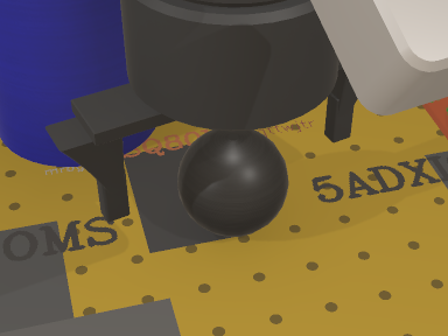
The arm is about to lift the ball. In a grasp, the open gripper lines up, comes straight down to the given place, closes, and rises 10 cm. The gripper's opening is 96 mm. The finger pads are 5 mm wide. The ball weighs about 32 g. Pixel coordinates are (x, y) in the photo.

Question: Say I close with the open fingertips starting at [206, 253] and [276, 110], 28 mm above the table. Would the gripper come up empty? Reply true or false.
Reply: false
